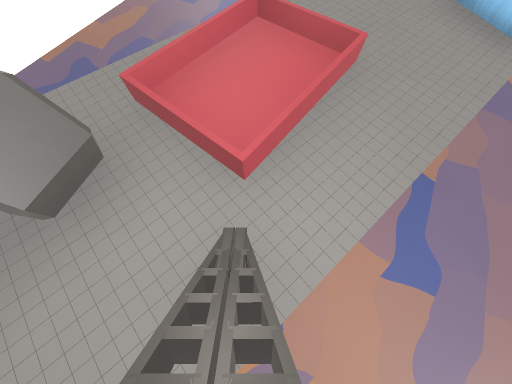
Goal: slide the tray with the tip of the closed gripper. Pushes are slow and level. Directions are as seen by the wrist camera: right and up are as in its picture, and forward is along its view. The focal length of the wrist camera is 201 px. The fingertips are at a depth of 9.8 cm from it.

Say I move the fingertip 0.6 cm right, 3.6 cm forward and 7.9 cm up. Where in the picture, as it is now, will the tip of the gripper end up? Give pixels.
(250, 103)

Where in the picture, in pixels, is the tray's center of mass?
(252, 72)

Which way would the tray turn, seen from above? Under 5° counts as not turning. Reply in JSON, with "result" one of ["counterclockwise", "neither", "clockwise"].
{"result": "neither"}

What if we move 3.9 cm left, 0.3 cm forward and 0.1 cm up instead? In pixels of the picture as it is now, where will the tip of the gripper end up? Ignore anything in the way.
(158, 229)
